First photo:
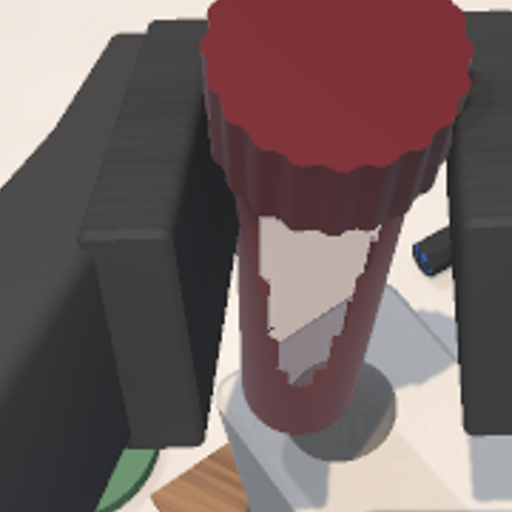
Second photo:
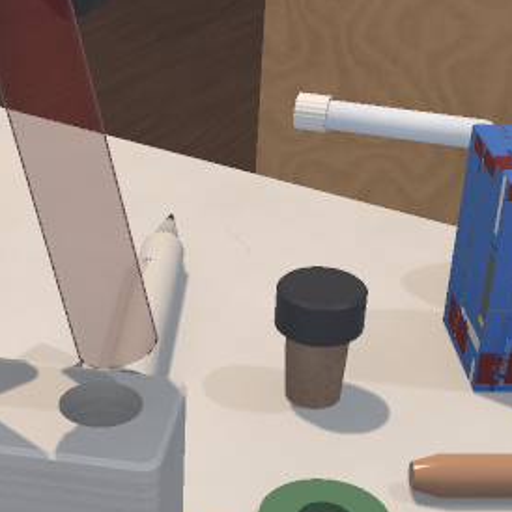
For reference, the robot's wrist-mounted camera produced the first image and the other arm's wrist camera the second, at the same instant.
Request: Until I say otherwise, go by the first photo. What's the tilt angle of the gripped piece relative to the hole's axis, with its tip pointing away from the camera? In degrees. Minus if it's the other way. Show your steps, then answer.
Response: If it were straight, the gripped piece would be seen about 28° from end-on
It's seen about 15° from end-on
Its back end leans 28 - 15 = 13° towards the camera, so its tip points away from the camera
Final answer: 13
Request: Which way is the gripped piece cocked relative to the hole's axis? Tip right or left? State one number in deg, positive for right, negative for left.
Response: -5
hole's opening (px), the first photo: (340, 408)
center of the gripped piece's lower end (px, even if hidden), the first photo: (299, 379)
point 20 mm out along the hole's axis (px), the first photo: (331, 347)
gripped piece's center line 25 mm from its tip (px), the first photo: (305, 330)
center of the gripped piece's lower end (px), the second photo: (119, 350)
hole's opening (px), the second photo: (100, 403)
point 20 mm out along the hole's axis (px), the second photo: (99, 321)
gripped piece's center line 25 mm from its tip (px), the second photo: (89, 242)
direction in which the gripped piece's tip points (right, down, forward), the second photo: [0.22, 0.86, 0.46]
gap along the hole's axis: 10.8 mm
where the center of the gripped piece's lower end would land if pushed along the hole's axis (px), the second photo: (119, 394)
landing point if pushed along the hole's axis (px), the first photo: (305, 411)
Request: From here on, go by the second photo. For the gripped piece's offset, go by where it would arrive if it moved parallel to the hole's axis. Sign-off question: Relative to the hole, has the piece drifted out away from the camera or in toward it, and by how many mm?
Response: Out away from the camera, 3.7 mm
